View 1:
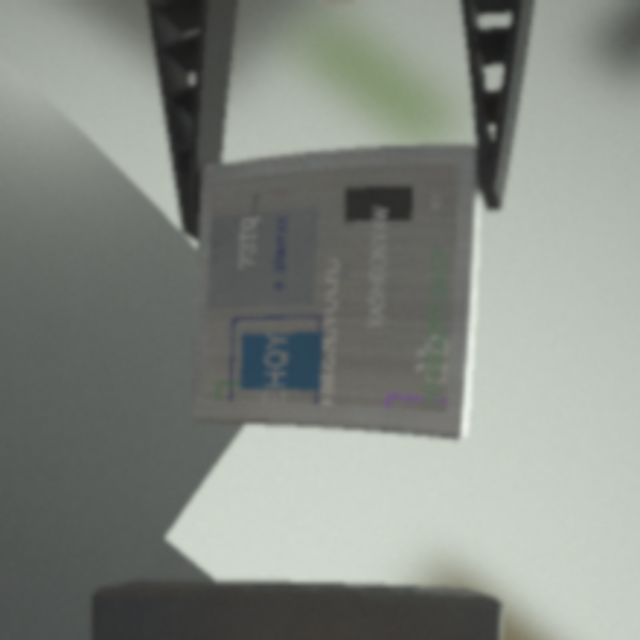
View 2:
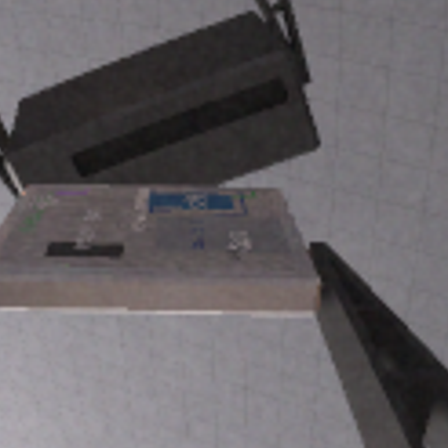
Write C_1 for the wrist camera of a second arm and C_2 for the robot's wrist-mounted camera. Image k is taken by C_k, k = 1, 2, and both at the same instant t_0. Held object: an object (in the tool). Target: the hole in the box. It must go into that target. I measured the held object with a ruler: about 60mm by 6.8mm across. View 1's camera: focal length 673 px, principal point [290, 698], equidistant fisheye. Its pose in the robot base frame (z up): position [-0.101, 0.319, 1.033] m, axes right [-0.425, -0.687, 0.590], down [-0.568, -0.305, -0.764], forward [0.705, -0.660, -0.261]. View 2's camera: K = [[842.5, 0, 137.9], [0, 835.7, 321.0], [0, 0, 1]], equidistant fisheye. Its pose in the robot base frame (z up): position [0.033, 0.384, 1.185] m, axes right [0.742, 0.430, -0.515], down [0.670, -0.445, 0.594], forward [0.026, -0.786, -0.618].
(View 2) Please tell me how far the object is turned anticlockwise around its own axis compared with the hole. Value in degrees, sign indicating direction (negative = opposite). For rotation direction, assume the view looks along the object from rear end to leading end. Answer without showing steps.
-21

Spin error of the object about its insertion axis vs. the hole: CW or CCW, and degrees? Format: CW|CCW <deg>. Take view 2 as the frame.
CW 21

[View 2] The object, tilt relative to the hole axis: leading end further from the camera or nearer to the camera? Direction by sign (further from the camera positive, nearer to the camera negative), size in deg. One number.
+10

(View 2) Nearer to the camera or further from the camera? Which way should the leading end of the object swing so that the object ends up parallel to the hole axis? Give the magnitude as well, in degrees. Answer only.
Nearer, 10°

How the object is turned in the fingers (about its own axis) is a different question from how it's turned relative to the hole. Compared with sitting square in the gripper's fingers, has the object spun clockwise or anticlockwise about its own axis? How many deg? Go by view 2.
0°

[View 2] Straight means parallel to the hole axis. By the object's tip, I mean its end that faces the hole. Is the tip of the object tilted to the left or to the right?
The tip is tilted to the right.

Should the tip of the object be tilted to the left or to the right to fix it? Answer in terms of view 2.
The tip should be tilted to the left.

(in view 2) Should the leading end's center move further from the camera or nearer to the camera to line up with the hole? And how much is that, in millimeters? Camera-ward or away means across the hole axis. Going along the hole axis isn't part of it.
Nearer, 4 mm
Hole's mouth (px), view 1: [266, 585]
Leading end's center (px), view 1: [321, 428]
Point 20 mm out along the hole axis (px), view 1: [268, 489]
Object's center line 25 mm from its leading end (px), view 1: [327, 311]
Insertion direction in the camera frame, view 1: [-0.02, 0.97, 0.23]
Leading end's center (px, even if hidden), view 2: [153, 198]
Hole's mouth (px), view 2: [179, 127]
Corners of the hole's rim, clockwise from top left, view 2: [69, 155], [282, 76], [290, 101], [80, 179]
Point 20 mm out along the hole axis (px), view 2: [187, 154]
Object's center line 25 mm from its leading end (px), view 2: [149, 230]
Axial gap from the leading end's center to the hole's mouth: 34 mm
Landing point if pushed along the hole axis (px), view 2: [145, 146]
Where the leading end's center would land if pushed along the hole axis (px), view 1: [317, 586]
